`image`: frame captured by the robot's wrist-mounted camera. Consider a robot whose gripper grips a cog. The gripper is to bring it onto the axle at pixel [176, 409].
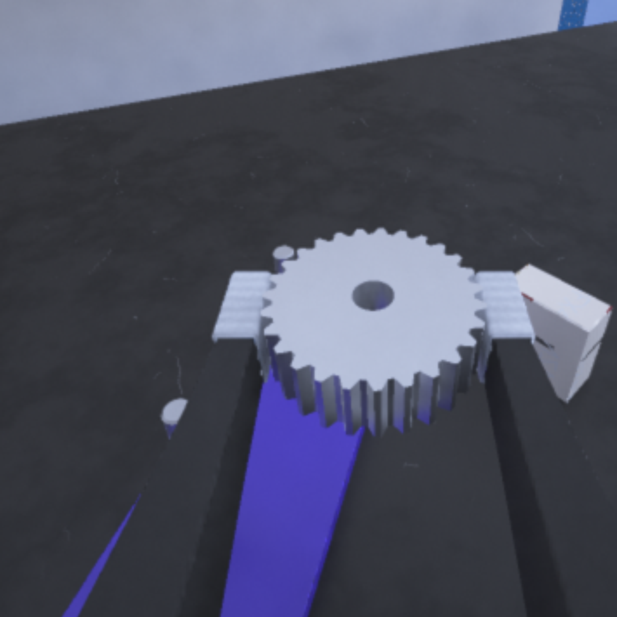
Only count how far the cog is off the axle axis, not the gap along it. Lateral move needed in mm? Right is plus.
-39.5 mm
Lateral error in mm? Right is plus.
39.5 mm
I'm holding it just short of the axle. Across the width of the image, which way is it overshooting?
To the right.
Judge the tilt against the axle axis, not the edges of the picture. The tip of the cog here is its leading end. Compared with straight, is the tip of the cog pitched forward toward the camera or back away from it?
The tip is pitched back away from the camera.
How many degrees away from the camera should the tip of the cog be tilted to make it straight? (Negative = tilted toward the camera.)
-2°
